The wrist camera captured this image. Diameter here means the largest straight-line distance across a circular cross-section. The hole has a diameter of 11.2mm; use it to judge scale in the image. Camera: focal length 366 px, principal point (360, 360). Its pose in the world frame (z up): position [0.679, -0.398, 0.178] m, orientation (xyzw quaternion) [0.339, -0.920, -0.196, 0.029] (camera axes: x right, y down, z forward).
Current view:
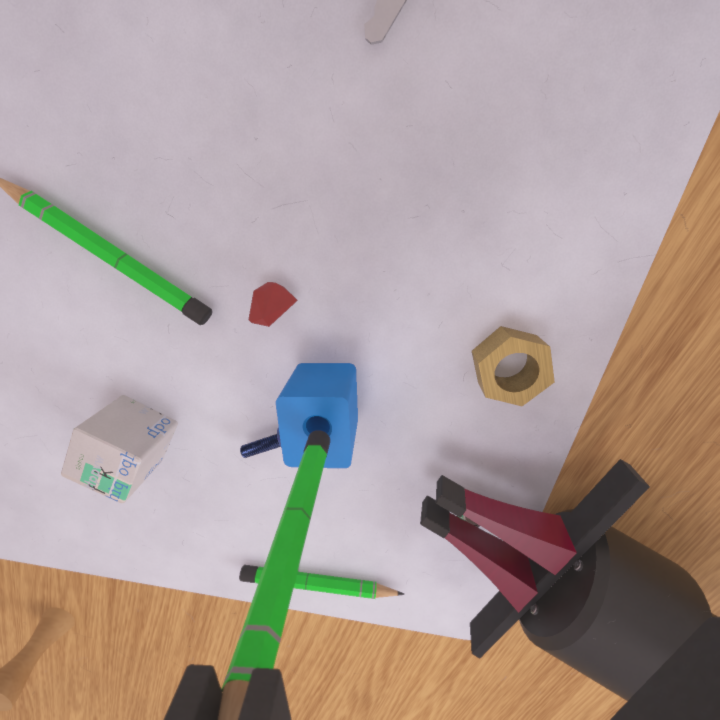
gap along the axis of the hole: 2 mm
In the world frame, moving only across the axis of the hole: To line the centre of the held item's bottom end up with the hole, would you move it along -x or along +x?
+x
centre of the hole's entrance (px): (317, 427)
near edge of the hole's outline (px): (320, 418)
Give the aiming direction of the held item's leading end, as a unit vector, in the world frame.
[0.01, 0.01, -1.00]
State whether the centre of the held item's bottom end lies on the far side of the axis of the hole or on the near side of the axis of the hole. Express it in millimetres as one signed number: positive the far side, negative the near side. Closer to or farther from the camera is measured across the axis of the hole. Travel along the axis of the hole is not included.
+4
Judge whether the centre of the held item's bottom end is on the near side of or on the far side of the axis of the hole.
far side
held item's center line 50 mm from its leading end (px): (293, 526)
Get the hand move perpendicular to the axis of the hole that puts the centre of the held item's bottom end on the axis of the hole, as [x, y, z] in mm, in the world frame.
[3.8, -2.8, 0.0]
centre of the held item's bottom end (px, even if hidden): (319, 438)
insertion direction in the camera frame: [0.08, -0.38, 0.92]
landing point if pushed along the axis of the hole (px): (320, 436)
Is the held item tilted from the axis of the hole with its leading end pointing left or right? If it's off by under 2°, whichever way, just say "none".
none
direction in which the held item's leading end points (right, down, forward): [0.07, -0.38, 0.92]
